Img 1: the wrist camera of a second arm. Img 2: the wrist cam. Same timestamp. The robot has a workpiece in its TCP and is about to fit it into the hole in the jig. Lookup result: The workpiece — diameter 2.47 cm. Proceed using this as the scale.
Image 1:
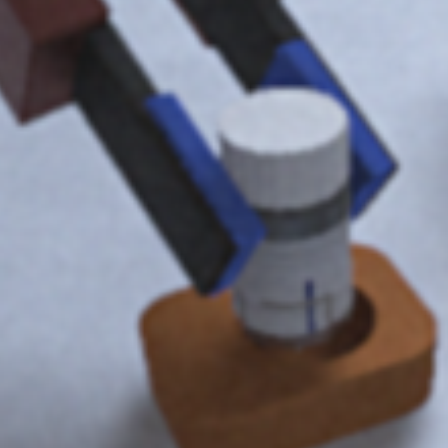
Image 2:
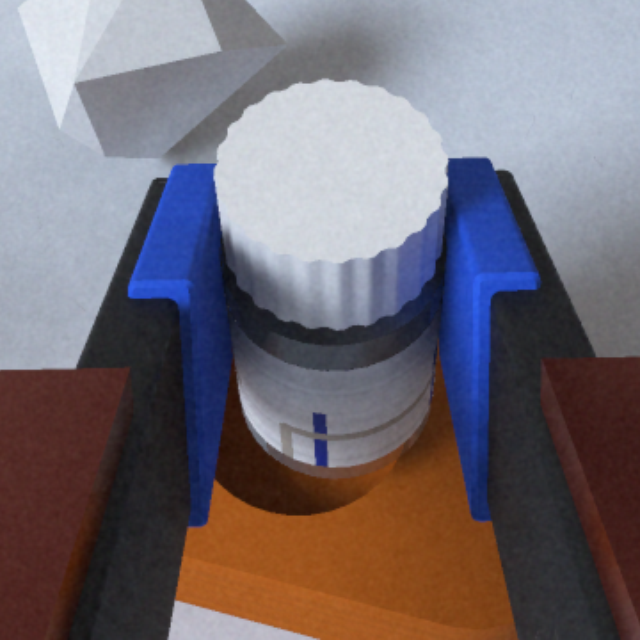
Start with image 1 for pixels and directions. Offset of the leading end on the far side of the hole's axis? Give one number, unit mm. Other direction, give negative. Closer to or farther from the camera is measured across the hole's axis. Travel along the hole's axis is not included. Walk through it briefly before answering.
Image 1: leading end at [292, 314], hole at [310, 317]
Image 2: leading end at [336, 394], hole at [300, 409]
Let g be the gap along the axis, d the offset away from image 1's camera, and s the offset to the right in image 1
s ≈ -3.8 mm
In image 1 it looks 0.8 mm out along the axis: 0.75 g + 0.66 d + 0.01 s = 0.8
In image 2 it looks 1.5 mm out along the axis: 0.46 g - 0.68 d + 0.58 s = 1.5
Solving: g = 3.7 mm, d = -2.9 mm
=> -2.9

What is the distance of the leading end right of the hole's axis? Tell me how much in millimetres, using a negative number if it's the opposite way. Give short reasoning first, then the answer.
Leading end at [292, 314], hole at [310, 317]
Gap along the axis ≈ 3.6 mm
Pushed straight in, it lands at [293, 327]
Its miss has a component of 17.6 px left
Scale that way ≈ 4.67 px/mm
Offset = 17.6 / 4.67 = 3.8 mm
=> -3.8
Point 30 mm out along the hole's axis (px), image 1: [305, 203]
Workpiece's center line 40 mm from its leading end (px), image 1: [283, 153]
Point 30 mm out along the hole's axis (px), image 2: [291, 284]
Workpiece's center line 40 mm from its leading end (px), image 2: [332, 210]
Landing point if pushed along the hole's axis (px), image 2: [336, 407]
